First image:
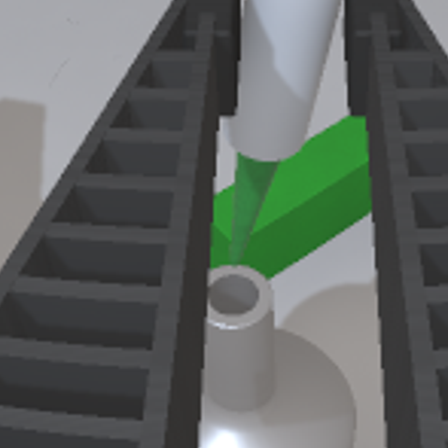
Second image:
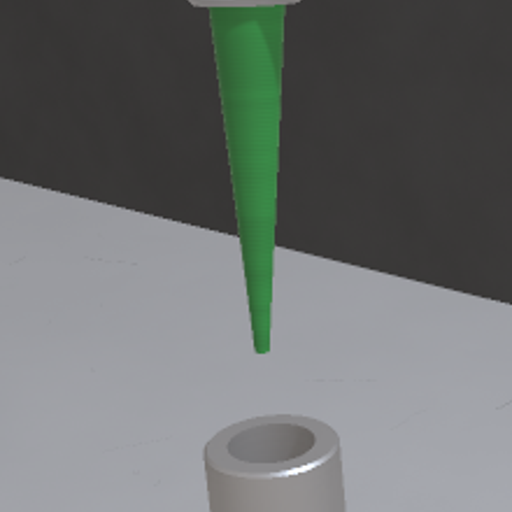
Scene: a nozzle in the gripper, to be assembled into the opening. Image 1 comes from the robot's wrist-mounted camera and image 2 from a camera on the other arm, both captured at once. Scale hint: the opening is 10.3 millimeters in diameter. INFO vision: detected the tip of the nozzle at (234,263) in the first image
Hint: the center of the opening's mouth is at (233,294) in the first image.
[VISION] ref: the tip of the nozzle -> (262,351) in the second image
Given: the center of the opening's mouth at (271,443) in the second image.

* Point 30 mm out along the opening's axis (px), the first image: (225,206)
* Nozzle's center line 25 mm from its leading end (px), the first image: (251,186)
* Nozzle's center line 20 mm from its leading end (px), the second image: (254,178)
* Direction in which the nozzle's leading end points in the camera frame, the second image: [0.03, 0.98, 0.21]
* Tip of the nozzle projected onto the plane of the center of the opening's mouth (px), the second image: (271,440)
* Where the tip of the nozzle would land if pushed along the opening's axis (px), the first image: (236,294)
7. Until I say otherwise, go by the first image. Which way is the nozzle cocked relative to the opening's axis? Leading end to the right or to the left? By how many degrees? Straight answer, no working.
9 deg left
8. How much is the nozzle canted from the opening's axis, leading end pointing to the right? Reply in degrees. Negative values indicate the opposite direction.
-9
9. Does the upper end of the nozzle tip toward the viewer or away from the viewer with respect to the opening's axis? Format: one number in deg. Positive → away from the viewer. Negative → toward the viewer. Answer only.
-1
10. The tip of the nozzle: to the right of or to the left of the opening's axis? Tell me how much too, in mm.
1 mm right
